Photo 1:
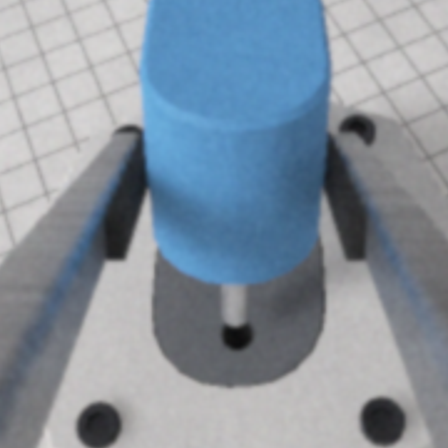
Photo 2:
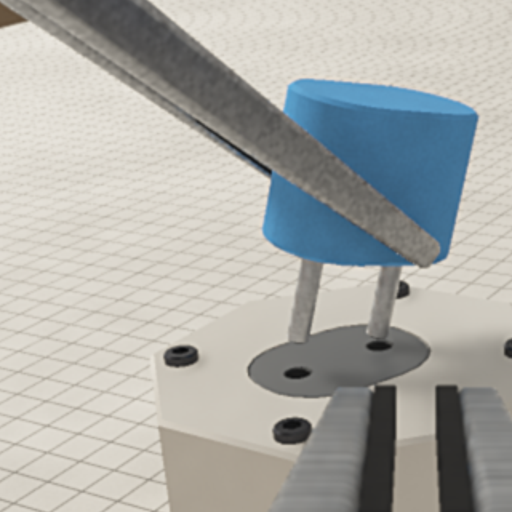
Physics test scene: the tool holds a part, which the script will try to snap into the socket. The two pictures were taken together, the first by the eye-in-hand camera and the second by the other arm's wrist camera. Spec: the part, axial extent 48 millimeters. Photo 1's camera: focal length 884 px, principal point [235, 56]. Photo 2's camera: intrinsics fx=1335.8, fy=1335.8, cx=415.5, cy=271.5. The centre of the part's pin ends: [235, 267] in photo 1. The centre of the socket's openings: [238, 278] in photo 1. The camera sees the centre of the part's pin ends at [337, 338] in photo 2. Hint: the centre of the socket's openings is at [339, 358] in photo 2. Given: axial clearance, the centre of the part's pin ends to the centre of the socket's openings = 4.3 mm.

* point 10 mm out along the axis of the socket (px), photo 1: [232, 252]
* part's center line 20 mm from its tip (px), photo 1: [235, 180]
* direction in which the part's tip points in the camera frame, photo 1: [0.00, 0.80, 0.60]
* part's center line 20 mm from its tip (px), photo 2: [357, 241]
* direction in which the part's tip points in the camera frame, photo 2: [-0.20, 0.94, 0.27]
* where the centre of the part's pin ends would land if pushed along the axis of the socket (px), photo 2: [339, 358]
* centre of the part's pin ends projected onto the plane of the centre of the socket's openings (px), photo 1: [238, 278]
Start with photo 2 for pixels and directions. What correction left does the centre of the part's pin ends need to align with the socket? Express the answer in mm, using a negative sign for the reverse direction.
0
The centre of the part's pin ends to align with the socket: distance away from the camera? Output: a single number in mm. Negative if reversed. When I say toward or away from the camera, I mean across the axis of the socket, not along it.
0
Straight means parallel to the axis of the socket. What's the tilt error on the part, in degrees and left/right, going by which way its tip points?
15° left
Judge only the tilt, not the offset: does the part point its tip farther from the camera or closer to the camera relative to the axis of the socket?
closer
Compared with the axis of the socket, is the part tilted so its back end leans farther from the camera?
yes
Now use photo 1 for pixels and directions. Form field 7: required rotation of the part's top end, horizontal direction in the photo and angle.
Left, 8°
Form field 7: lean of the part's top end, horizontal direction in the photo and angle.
Right, 8°
